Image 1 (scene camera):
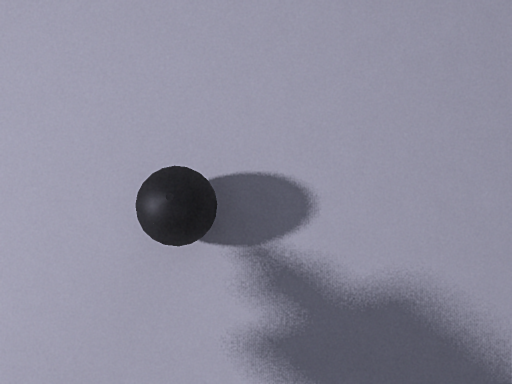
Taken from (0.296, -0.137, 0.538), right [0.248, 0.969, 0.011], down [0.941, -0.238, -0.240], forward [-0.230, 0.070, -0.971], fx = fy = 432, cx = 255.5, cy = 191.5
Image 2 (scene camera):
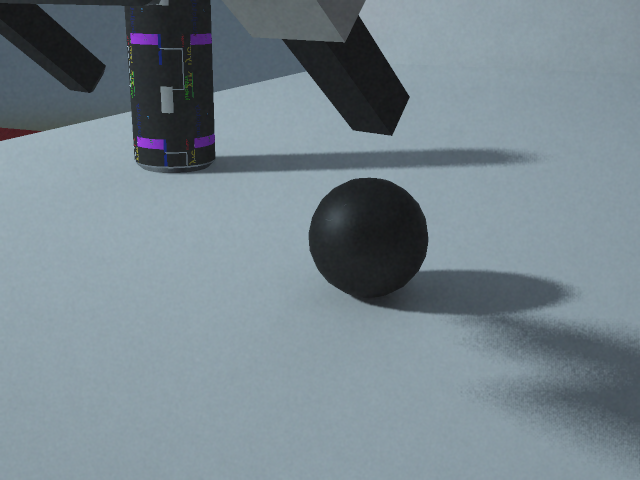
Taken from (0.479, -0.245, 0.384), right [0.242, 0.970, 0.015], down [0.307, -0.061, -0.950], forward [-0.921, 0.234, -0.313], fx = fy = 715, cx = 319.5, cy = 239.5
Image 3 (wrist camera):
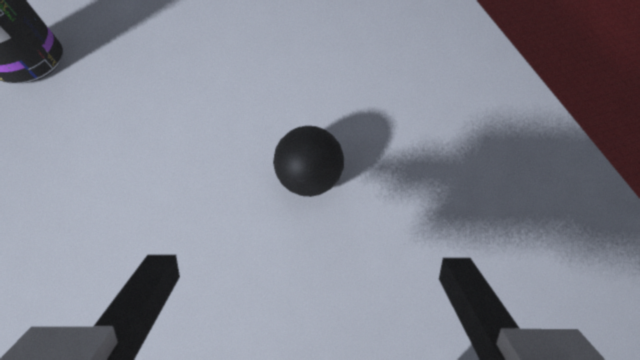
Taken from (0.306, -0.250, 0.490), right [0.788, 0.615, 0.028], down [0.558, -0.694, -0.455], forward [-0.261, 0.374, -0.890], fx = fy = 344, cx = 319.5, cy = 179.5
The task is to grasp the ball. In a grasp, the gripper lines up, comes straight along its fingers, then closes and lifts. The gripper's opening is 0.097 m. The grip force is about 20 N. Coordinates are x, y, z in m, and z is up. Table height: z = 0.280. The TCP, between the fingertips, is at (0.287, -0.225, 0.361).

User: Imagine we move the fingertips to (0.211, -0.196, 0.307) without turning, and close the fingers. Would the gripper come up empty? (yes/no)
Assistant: yes
